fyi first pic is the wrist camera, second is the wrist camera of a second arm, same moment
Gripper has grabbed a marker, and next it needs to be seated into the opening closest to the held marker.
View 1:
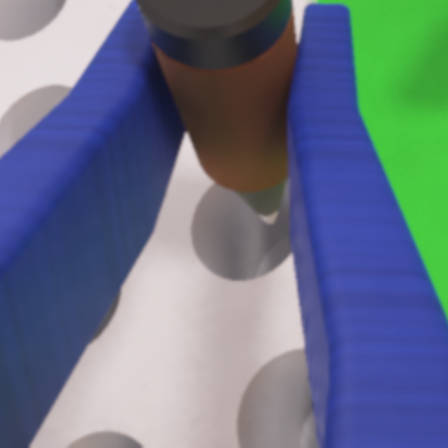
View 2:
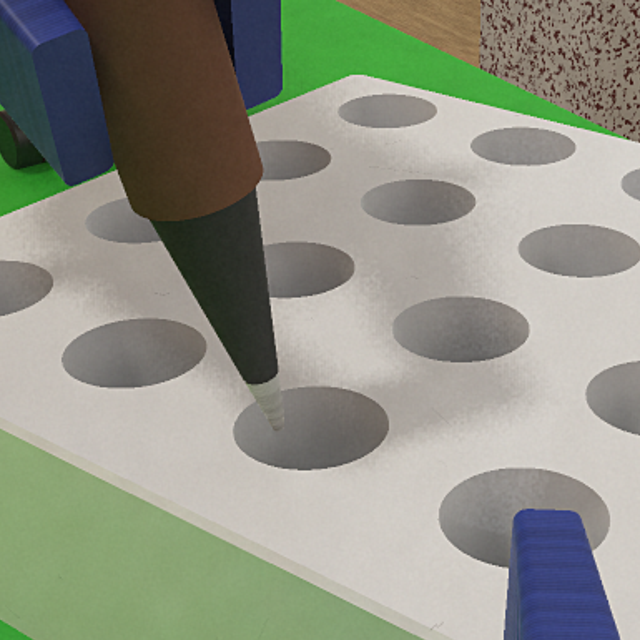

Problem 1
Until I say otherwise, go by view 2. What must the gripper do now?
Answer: Swing the marker's rear end 11° right and 5° to the far side, pivoting on its bottom. Shift the marker 5 mm right. Then push it straight in.

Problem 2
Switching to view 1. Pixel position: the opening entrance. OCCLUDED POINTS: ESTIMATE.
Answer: (247, 221)

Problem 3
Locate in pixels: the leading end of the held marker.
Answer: (270, 219)

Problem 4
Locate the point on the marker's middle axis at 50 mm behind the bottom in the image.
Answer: (245, 114)

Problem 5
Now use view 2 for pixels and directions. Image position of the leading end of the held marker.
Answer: (279, 427)

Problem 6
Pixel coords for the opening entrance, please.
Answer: (311, 426)

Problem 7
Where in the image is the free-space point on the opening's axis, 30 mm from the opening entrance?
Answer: (298, 242)

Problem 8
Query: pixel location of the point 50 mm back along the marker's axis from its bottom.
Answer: (173, 117)

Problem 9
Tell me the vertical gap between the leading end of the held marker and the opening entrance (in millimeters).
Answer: 1 mm

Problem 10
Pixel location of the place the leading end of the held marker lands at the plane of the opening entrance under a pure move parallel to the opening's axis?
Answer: (279, 435)

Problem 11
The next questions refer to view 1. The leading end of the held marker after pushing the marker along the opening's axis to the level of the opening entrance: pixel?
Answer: (272, 221)

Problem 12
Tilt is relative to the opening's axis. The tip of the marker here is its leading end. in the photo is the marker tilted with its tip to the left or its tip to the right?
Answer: left

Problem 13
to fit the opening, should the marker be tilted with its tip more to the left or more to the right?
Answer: right
